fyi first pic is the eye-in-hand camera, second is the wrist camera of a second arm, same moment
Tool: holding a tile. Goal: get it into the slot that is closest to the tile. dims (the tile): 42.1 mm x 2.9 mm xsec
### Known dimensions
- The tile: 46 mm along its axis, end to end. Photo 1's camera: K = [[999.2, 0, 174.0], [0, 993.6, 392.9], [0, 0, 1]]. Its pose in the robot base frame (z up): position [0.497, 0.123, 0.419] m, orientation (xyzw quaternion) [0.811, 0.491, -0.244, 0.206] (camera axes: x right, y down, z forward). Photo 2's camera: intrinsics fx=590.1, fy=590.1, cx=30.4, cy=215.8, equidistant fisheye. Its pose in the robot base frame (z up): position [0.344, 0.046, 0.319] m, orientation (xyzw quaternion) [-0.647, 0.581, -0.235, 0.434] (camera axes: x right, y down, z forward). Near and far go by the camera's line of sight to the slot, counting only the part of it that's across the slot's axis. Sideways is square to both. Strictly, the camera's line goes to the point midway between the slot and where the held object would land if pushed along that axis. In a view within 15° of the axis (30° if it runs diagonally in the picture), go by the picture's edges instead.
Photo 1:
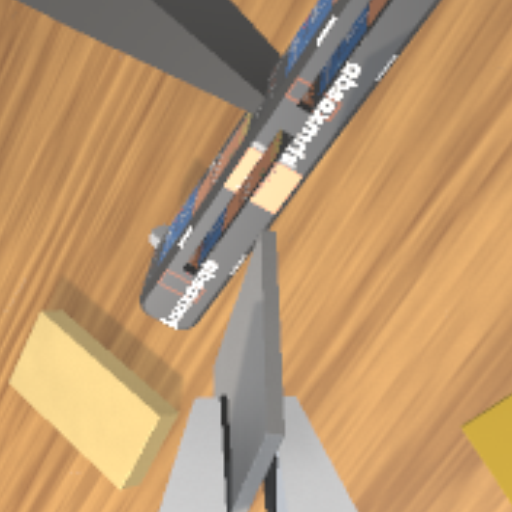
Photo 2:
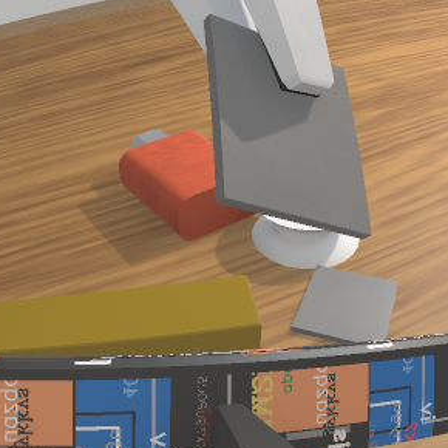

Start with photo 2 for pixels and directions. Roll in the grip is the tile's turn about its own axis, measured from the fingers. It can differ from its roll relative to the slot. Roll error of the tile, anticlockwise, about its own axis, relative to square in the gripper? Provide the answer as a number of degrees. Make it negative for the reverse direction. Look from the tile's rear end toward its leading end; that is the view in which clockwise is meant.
-12
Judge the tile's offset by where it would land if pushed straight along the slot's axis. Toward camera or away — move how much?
7.5 mm toward the camera.
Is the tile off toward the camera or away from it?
away
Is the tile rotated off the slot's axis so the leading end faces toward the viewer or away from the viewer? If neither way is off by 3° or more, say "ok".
toward
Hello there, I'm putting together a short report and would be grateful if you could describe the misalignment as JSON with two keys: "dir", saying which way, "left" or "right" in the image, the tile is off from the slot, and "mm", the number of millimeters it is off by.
{"dir": "left", "mm": 0.6}
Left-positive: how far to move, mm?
-0.6 mm
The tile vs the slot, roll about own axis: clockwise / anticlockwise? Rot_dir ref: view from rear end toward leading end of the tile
anticlockwise
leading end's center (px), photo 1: [242, 304]
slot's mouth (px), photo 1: [234, 207]
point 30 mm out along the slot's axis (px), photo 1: [216, 291]
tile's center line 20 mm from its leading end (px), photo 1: [243, 382]
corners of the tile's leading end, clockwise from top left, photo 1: [260, 228], [276, 230], [226, 367], [213, 366]
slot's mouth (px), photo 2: [310, 348]
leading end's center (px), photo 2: [301, 221]
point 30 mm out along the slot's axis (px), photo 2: [302, 194]
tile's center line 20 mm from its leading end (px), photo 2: [292, 137]
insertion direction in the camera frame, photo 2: [0.00, 0.98, -0.18]
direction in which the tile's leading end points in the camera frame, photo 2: [-0.09, 0.93, -0.37]
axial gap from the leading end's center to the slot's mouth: 25.9 mm
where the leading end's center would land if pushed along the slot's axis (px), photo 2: [307, 346]
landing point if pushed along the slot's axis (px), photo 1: [255, 231]
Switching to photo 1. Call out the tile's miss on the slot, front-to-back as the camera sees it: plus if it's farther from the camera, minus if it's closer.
+5.1 mm
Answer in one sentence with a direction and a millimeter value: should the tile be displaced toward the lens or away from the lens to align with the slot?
It should be displaced 5.1 mm toward the lens.
